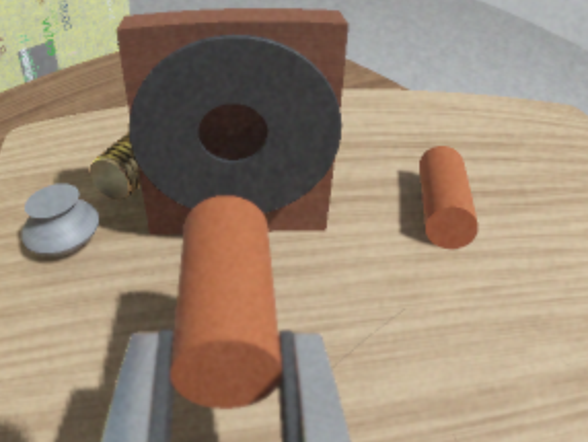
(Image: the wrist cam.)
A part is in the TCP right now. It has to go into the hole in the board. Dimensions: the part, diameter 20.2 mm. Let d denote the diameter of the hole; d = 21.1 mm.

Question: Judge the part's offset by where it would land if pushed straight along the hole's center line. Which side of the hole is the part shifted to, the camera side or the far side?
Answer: The far side, 3.2 mm.

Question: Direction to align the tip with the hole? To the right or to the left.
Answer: right

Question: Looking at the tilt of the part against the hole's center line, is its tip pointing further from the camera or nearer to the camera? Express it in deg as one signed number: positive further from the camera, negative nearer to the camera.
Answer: +4

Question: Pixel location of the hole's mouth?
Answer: [233, 134]

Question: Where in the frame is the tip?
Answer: [225, 231]

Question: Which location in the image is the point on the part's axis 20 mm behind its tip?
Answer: [226, 285]

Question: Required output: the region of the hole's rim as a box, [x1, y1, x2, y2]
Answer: [197, 103, 268, 162]
